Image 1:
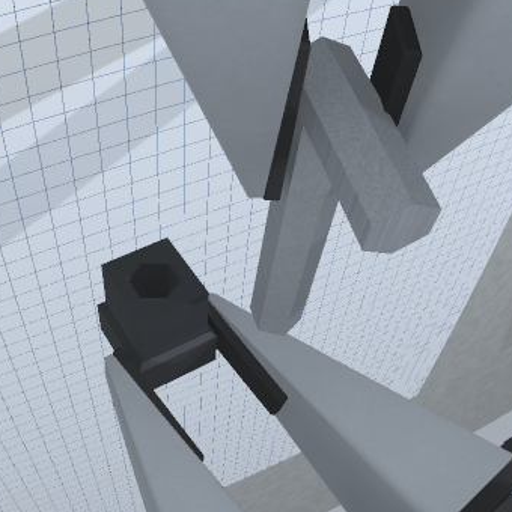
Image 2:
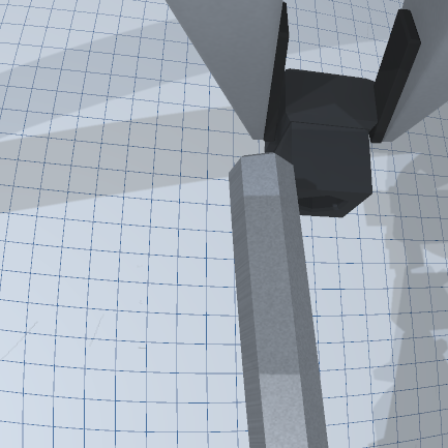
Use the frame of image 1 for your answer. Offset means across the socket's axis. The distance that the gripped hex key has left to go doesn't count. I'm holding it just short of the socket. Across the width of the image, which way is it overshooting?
To the right.

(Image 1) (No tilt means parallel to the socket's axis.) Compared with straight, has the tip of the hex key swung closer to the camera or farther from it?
farther

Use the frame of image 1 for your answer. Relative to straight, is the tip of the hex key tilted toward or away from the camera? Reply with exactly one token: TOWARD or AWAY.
AWAY

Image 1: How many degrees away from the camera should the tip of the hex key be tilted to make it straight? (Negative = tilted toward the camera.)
-10°

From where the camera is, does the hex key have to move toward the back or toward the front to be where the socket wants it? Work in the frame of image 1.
back

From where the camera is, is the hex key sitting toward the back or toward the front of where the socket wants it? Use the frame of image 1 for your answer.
front

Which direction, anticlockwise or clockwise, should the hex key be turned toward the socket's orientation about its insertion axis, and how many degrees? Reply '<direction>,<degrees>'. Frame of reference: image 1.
anticlockwise,14

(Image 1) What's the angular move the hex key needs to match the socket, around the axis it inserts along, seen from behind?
14 degrees counterclockwise
